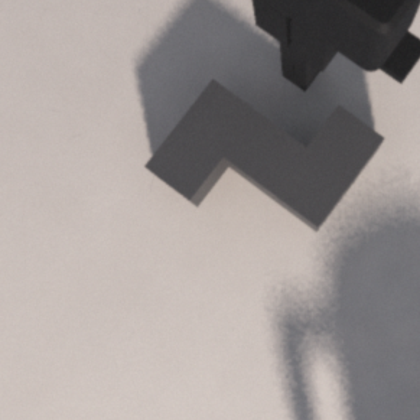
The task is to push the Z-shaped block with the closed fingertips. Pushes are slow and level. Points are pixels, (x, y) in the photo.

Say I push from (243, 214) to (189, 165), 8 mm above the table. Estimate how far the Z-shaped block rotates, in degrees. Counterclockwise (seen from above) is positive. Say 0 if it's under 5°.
-16
